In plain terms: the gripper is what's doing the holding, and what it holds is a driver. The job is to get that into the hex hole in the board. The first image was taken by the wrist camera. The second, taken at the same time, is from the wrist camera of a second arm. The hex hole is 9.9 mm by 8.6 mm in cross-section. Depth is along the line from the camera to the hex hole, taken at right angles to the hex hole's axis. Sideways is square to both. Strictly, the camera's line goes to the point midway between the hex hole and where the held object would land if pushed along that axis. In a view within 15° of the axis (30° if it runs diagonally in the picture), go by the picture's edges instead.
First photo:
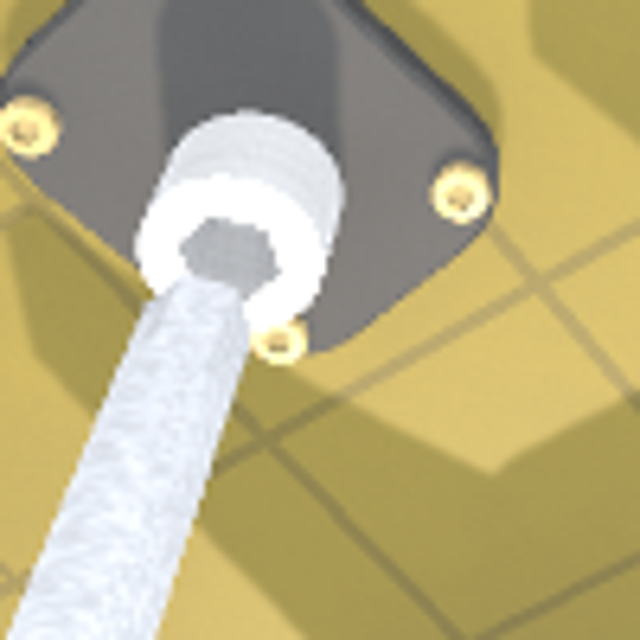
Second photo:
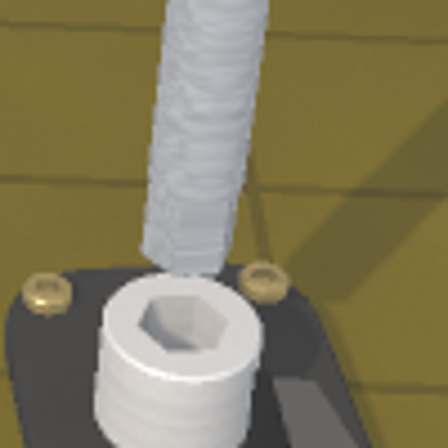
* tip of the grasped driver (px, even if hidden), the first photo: (201, 314)
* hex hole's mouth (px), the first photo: (229, 258)
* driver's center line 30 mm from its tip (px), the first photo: (116, 543)
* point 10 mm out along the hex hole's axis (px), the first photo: (207, 321)
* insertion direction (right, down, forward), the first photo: [-0.01, -0.48, 0.87]
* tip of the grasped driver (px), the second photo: (185, 253)
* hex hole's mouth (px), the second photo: (183, 323)
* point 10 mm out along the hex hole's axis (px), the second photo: (192, 249)
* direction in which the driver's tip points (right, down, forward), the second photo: [-0.04, 0.85, 0.52]
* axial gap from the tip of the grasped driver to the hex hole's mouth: 9 mm
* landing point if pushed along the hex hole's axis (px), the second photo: (177, 320)
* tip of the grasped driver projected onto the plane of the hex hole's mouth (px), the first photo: (222, 258)

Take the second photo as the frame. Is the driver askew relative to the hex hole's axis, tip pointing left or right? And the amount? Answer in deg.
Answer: 0.0°

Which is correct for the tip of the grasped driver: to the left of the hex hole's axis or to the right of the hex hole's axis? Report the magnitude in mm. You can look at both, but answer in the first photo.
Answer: left, 1 mm
